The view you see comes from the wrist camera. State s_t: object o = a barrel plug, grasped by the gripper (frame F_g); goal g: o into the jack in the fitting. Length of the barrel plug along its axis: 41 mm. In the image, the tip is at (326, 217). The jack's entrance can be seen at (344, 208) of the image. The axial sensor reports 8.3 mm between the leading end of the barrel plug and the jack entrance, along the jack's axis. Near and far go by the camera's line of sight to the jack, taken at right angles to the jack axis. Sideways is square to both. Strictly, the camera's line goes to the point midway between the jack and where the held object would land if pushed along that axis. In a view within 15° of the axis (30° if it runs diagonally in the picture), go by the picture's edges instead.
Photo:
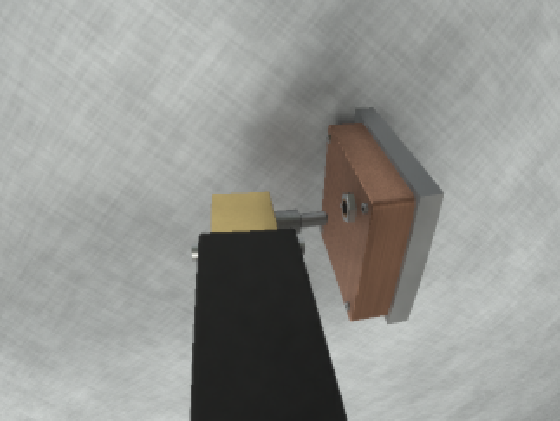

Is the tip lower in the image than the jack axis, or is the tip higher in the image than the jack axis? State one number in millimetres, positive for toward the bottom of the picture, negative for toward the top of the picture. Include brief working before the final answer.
Tip at (326, 217), jack at (344, 208)
Gap along the axis ≈ 8.3 mm
Pushed straight in, it lands at (347, 215)
Its miss has a component of 7.8 px toward the bottom of the picture
Scale that way ≈ 2.58 px/mm
Offset = 7.8 / 2.58 = 3.0 mm
Answer: 3.0
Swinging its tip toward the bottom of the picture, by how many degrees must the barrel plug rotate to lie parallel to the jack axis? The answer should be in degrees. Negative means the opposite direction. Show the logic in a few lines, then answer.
Tip at (326, 217)
10 mm back along its center line: (300, 221)
If it were straight, that would be at (300, 220)
The difference has a component of 1.1 px toward the bottom of the picture
At about 2.66 px/mm, that's 1.1 / 2.66 = 0.4 mm
Its rear end leans asin(0.4 / 10) = 2° that way, so its tip points toward the top of the picture
Answer: 2
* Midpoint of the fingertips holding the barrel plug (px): (241, 218)
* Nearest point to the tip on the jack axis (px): (323, 210)
